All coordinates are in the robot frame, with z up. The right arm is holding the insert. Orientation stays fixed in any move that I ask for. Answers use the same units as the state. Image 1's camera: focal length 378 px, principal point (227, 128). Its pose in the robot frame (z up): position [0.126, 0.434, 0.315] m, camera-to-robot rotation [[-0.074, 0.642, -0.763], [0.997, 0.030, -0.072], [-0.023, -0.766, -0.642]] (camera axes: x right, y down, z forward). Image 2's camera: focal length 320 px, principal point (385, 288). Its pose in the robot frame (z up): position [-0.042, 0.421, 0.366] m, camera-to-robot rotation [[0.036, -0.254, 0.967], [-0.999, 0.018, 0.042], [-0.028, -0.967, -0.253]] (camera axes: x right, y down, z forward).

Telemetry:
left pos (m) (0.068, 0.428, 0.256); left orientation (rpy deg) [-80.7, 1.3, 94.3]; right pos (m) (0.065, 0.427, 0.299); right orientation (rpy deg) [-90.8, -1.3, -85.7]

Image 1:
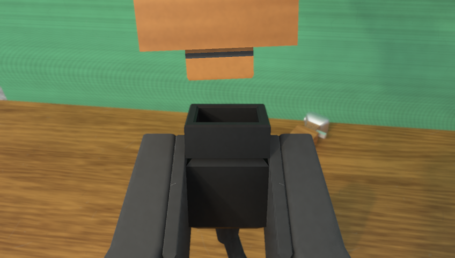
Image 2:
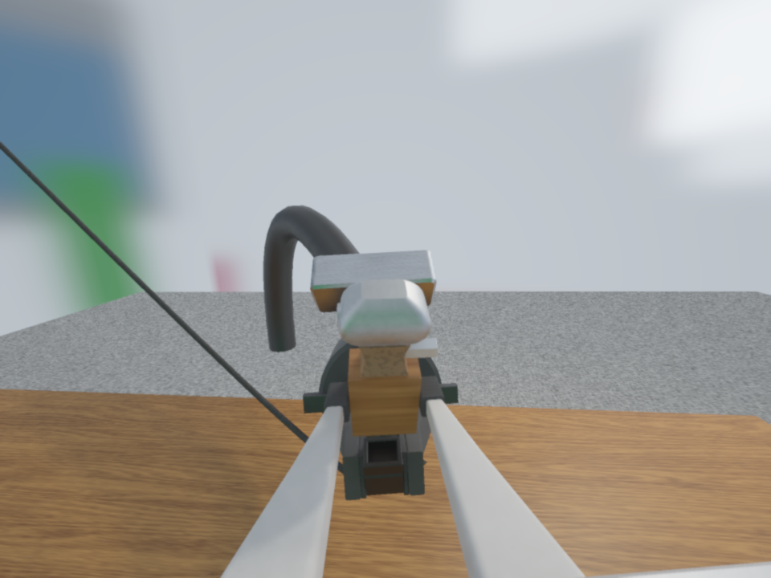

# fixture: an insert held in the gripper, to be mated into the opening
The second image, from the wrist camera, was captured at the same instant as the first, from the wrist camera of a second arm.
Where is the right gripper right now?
(0.065, 0.427, 0.299)

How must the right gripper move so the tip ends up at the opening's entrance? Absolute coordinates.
(0.063, 0.428, 0.289)

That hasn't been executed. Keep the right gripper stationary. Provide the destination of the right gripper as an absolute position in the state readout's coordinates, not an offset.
(0.065, 0.427, 0.299)
